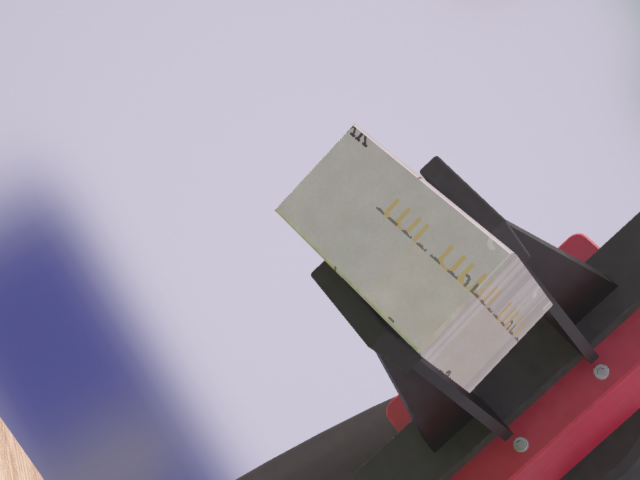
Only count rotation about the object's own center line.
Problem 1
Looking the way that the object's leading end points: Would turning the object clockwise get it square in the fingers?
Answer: no
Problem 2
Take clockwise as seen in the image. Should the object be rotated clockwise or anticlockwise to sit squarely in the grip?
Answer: clockwise
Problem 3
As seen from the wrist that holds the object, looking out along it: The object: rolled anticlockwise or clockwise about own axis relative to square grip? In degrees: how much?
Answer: clockwise, 4 deg
